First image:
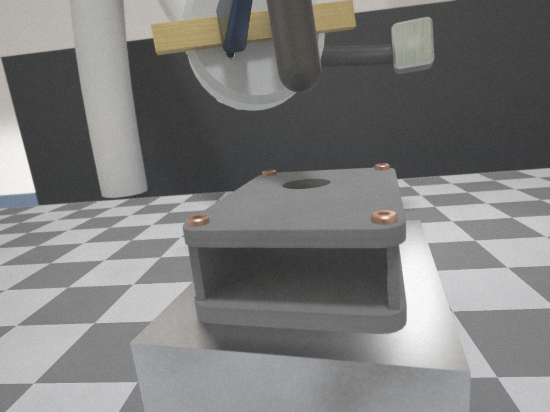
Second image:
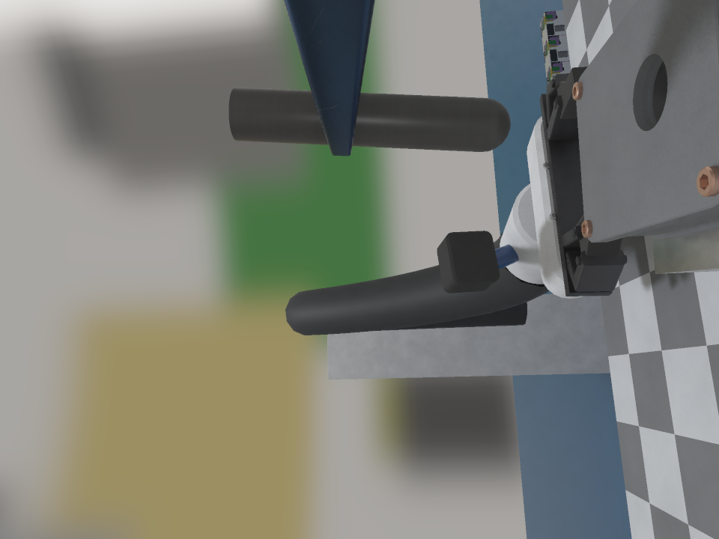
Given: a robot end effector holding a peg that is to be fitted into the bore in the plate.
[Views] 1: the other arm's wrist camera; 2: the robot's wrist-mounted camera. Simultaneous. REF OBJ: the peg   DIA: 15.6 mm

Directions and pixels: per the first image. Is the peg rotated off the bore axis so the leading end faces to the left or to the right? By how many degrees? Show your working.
Leading end at [303, 91]
30 mm back along its center line: [289, 5]
If it were straight, that would be at [296, 1]
The difference has a component of 7.0 px to the left
At about 2.89 px/mm, that's 7.0 / 2.89 = 2.4 mm
Its rear end leans asin(2.4 / 30) = 5° that way, so its leading end points to the right
Answer: Right, 5°
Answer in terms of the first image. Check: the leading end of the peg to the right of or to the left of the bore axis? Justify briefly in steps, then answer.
Leading end at [303, 91], bore at [306, 183]
Gap along the axis ≈ 35.8 mm
Pushed straight in, it lands at [310, 188]
Its miss has a component of 3.8 px to the right
Scale that way ≈ 2.53 px/mm
Offset = 3.8 / 2.53 = 1.5 mm
Answer: Right
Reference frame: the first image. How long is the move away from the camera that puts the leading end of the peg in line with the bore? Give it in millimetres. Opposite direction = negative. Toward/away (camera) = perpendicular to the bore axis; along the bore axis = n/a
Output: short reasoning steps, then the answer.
The first image: leading end at [303, 91], bore at [306, 183]
The second image: leading end at [509, 126], bore at [648, 93]
Let g be the gap along the axis, d the offset away from the first image's camera, and s the offset to the right in the first image
s ≈ 1.5 mm
In the first image it looks 33.3 mm out along the axis: 0.98 g + 0.2 d = 33.3
In the second image it looks 35.7 mm out along the axis: 0.92 g - 0.34 d - 0.21 s = 35.7
Solving: g = 35.8 mm, d = -9.0 mm
Answer: +9.0
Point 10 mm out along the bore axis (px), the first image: [304, 159]
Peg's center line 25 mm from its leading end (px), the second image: [425, 122]
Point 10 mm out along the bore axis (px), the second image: [610, 96]
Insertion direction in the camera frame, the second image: [0.99, -0.05, -0.11]
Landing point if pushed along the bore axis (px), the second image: [635, 116]
